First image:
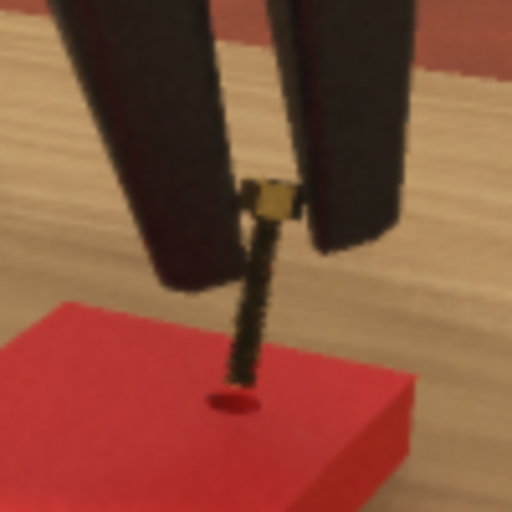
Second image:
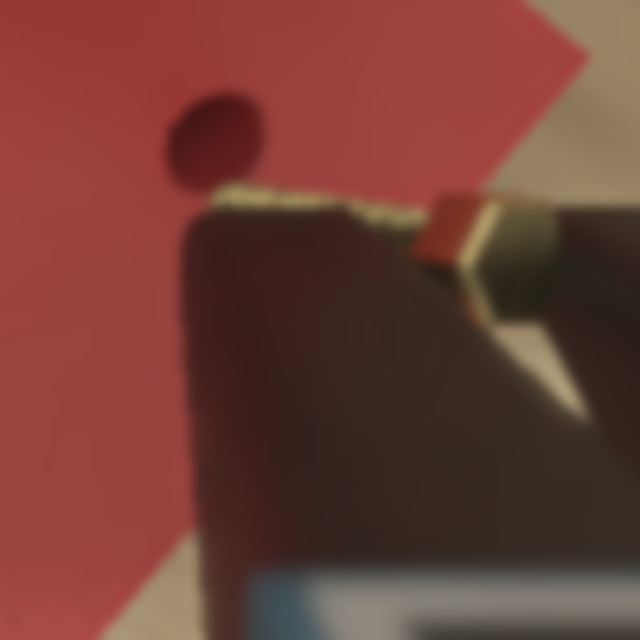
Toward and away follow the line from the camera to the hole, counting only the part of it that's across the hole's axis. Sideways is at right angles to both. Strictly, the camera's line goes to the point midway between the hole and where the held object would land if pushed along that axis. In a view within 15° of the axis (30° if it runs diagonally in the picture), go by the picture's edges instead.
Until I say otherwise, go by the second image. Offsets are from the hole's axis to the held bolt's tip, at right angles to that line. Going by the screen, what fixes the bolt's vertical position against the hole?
Bring it higher
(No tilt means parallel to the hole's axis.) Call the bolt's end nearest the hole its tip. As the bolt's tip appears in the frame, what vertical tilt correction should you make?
Tip tilted up
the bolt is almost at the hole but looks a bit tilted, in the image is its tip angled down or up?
its tip is angled down.
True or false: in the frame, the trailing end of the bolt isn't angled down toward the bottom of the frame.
True
